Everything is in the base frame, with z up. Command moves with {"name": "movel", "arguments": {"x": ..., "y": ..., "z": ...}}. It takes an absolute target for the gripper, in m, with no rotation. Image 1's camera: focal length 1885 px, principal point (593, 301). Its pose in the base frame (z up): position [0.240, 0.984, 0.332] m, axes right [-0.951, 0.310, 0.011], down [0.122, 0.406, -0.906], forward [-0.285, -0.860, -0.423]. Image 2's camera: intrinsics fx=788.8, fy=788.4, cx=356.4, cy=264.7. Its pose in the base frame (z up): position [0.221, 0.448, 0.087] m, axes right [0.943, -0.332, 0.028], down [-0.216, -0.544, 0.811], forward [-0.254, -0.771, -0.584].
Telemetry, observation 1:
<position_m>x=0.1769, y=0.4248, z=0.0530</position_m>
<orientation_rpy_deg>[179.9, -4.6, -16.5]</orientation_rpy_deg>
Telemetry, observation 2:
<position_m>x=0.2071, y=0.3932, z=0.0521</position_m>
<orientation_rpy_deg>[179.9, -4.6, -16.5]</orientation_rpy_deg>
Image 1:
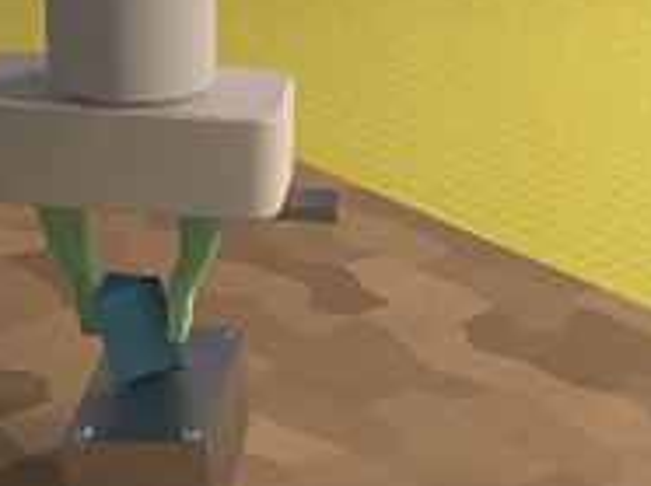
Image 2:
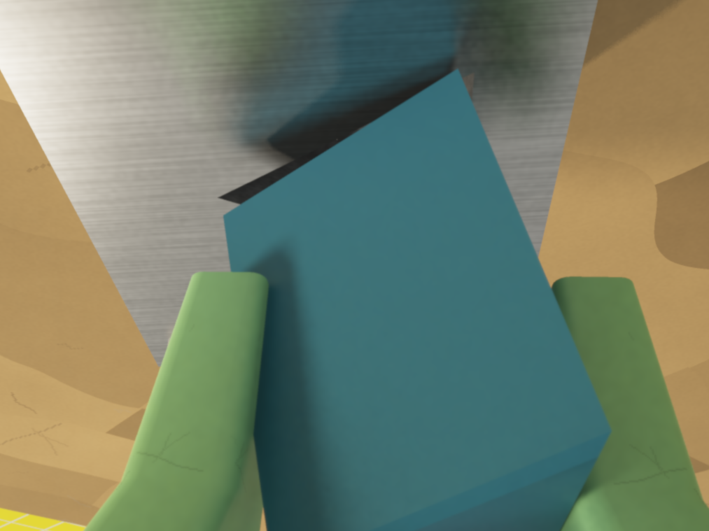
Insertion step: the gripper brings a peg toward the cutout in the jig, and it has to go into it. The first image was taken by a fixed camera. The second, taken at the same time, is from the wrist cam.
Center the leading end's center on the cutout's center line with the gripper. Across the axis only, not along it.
{"name": "movel", "arguments": {"x": 0.2070, "y": 0.3904, "z": 0.0521}}
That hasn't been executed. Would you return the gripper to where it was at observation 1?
{"name": "movel", "arguments": {"x": 0.1769, "y": 0.4248, "z": 0.0530}}
